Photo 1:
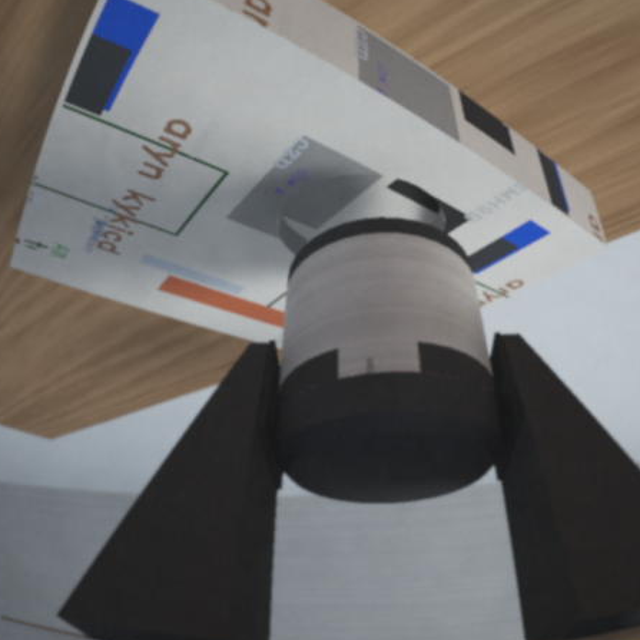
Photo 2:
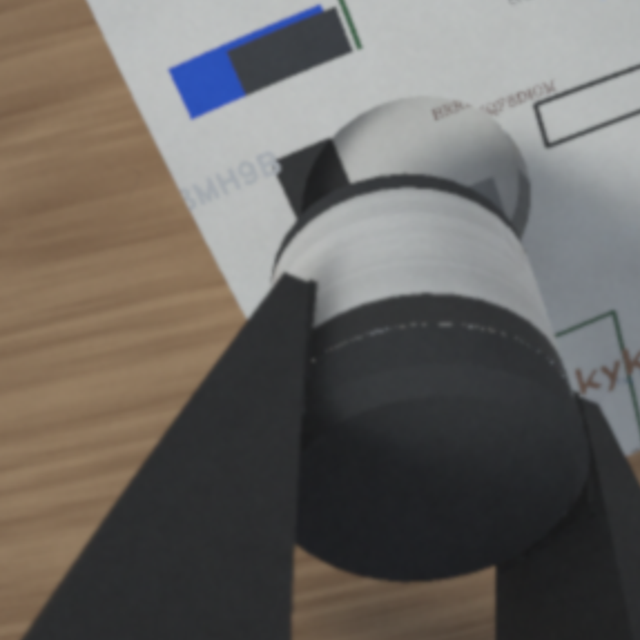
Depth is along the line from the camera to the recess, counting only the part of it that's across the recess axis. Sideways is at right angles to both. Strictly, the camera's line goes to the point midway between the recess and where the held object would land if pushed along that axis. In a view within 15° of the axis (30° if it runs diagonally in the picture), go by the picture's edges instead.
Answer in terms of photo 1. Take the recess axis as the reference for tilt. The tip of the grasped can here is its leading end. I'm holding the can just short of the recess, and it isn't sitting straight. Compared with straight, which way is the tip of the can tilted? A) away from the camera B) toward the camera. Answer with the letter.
A
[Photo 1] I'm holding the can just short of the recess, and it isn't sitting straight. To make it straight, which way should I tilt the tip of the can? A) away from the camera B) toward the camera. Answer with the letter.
B
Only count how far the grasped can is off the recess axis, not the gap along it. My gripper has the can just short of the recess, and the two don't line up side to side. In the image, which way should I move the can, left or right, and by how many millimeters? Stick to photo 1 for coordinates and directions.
Left, 3.4 mm
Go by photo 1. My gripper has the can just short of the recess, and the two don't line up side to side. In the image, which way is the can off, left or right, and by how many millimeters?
Right, 3.4 mm
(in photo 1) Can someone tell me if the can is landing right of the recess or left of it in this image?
It's landing right of it.
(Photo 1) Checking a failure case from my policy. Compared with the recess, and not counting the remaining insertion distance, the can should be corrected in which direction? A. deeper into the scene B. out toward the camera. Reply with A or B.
A
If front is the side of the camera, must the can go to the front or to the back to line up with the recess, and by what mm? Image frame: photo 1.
To the back, 5.5 mm.
